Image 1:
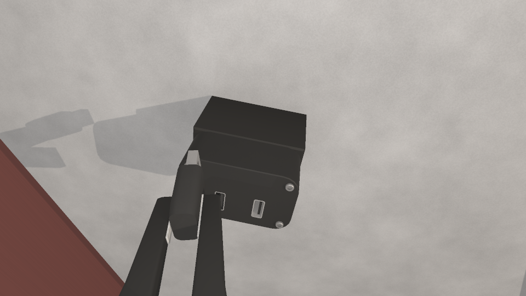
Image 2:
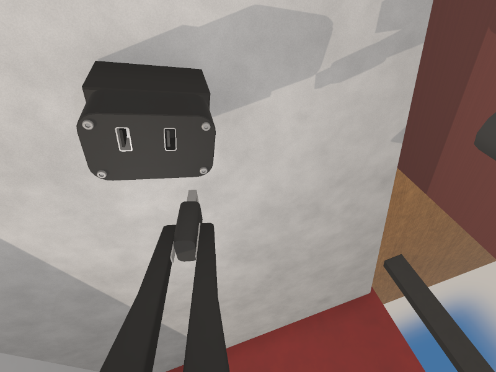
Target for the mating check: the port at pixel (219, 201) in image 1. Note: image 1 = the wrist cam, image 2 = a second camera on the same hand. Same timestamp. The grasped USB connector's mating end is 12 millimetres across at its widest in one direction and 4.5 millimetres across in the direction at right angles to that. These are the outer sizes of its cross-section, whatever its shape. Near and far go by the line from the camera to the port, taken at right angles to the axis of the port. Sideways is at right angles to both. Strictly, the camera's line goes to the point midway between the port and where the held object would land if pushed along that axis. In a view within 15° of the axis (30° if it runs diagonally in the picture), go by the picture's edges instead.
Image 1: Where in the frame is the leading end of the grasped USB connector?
(195, 159)
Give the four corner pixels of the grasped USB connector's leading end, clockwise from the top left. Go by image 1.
(188, 150), (198, 149), (201, 169), (192, 169)
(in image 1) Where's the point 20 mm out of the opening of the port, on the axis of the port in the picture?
(209, 229)
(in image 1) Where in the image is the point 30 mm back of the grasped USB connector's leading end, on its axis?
(187, 210)
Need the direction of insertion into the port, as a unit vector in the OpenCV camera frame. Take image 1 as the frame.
[0.13, -0.57, 0.81]
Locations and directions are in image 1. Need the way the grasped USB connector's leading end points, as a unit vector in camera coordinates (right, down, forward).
[-0.06, -0.63, 0.77]
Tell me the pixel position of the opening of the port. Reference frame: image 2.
(170, 139)
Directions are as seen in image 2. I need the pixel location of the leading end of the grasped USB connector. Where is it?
(194, 197)
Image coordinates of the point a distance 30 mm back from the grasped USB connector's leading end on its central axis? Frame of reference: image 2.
(187, 237)
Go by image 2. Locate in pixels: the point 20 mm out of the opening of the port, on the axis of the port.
(171, 163)
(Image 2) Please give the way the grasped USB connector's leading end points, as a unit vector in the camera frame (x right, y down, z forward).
[-0.06, -0.63, 0.77]
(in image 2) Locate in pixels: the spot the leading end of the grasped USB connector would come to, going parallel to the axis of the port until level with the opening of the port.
(192, 186)
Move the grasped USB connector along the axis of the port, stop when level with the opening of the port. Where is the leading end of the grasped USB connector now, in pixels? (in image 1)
(200, 148)
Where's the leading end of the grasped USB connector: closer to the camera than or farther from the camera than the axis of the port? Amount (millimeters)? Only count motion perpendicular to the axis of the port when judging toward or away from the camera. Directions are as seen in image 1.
closer, 29.7 mm
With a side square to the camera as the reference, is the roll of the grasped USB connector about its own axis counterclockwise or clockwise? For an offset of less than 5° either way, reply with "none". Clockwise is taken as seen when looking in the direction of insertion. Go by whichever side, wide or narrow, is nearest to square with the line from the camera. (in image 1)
counterclockwise
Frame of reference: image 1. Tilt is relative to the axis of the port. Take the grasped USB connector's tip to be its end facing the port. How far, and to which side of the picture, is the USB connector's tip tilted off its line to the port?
12° to the left
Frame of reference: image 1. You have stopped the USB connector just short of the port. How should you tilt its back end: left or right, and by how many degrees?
Left, 12°
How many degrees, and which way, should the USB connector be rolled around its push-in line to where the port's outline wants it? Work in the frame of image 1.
9° clockwise.
